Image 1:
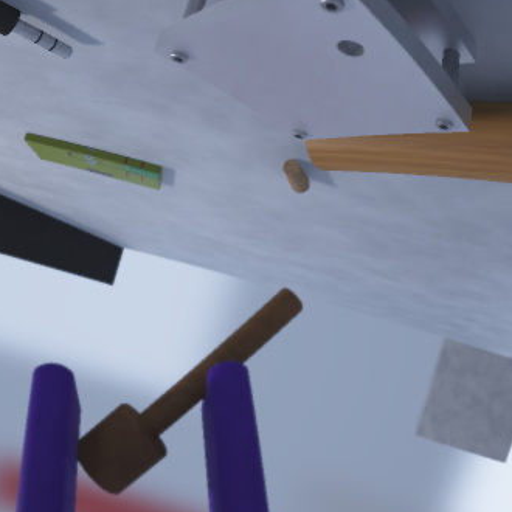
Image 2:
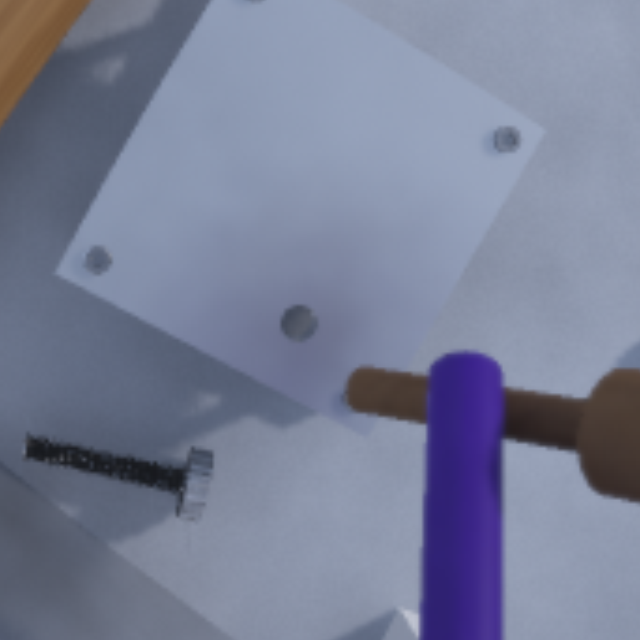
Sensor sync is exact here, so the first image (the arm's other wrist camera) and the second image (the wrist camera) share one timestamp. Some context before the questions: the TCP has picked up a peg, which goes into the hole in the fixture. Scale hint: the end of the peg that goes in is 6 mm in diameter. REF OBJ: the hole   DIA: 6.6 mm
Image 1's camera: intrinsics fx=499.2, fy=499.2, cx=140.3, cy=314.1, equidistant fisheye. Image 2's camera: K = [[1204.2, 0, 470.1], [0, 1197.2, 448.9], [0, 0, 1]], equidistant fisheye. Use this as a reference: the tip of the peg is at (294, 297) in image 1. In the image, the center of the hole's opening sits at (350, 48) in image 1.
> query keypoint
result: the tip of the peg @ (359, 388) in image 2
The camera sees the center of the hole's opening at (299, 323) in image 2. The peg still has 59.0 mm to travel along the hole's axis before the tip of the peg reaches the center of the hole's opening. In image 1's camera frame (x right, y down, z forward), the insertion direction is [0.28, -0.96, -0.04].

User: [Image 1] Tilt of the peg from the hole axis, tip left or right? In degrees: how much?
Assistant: right, 31 deg

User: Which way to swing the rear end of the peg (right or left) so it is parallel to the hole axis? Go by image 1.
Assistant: right
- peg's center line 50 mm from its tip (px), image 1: (107, 459)
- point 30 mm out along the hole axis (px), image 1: (327, 164)
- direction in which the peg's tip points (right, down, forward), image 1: [0.75, -0.66, -0.04]
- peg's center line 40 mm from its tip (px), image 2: (616, 432)
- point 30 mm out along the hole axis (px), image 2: (325, 349)
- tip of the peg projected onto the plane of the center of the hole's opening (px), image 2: (298, 326)
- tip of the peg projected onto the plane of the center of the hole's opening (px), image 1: (352, 47)
